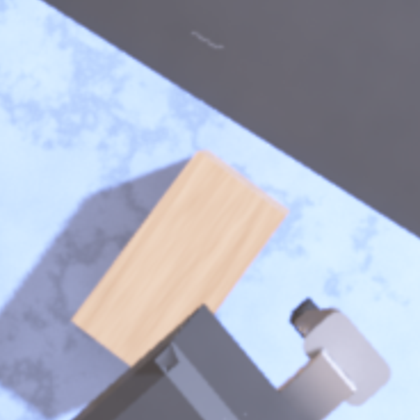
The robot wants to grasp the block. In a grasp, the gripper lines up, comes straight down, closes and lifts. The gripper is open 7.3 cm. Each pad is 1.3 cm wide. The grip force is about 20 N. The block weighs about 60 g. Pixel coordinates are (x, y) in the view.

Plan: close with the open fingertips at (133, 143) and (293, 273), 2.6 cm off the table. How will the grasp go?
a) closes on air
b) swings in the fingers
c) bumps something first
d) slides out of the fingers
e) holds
e
